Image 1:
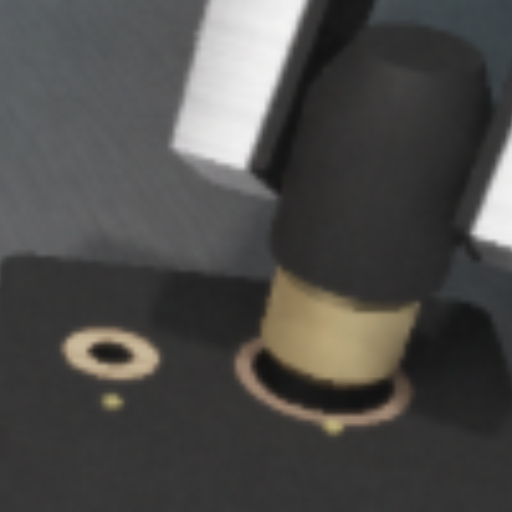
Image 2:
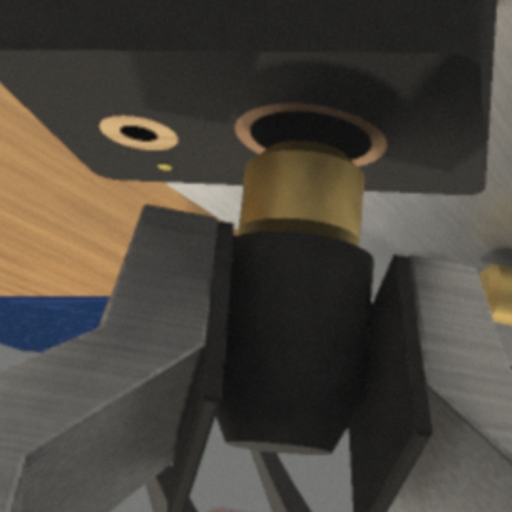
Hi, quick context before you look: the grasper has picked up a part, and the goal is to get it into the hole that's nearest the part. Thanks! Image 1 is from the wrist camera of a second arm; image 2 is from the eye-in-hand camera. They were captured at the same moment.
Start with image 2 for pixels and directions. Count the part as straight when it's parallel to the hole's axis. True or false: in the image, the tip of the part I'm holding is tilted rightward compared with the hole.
False
